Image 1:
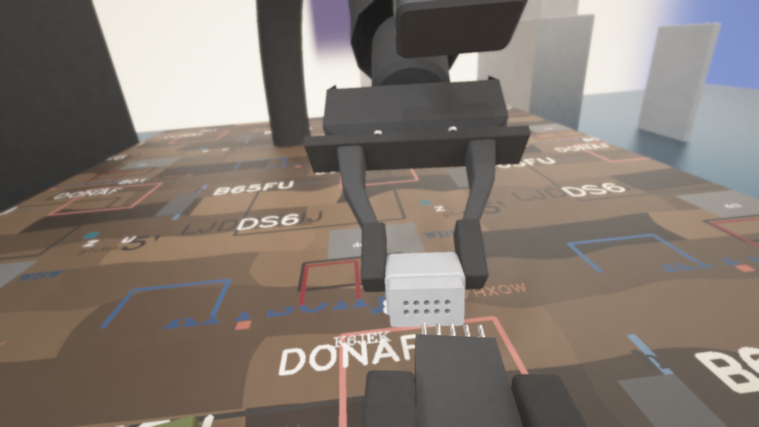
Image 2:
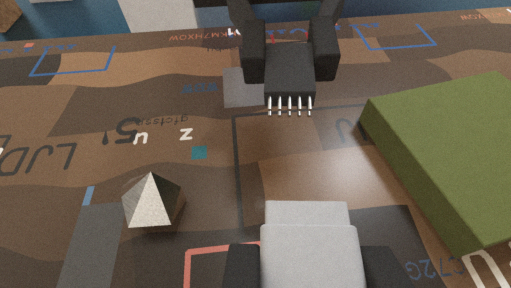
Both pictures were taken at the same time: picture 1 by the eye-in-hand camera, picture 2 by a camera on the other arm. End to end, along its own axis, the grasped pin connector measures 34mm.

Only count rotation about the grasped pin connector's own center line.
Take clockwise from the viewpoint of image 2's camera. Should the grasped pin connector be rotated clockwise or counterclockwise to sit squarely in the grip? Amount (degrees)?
0°

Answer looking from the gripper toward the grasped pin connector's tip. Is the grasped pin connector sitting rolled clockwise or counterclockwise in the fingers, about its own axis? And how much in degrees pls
0°

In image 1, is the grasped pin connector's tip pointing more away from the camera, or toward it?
away

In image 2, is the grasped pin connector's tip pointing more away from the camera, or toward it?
toward
